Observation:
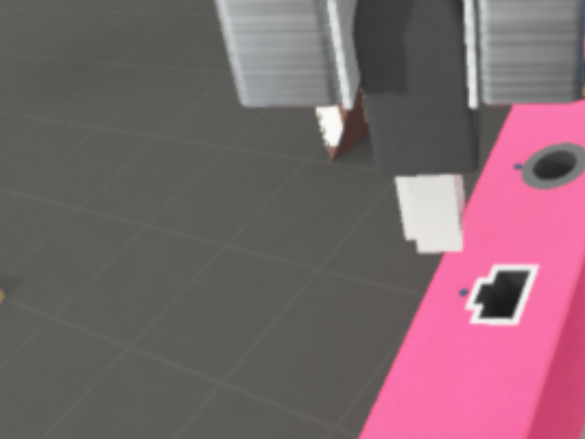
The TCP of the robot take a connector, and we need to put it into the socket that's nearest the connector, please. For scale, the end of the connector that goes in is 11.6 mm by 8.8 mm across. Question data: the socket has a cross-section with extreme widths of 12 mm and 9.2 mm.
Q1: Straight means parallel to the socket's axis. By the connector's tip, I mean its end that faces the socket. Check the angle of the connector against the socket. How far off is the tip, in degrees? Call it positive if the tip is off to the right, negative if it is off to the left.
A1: -14.8°
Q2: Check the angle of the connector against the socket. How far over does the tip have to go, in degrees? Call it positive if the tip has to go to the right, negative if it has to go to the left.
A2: +14.8°
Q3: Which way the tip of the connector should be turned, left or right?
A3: It should be turned to the right.
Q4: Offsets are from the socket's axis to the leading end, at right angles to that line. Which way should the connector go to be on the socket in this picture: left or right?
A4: right
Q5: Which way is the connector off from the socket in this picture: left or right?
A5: left
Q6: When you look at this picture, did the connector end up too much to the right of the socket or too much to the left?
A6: left
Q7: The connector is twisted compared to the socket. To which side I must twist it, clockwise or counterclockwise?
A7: Clockwise
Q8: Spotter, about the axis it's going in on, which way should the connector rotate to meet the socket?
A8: Clockwise
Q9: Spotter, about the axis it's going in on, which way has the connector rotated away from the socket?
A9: Counterclockwise
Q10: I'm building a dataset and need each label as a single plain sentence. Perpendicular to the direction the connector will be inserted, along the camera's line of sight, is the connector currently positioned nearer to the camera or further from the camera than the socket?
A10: It is positioned nearer to the camera.
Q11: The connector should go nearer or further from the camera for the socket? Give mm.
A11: Further, 8 mm.
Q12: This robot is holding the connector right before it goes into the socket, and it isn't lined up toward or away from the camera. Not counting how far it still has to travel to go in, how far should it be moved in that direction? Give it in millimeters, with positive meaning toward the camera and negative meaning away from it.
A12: -8 mm
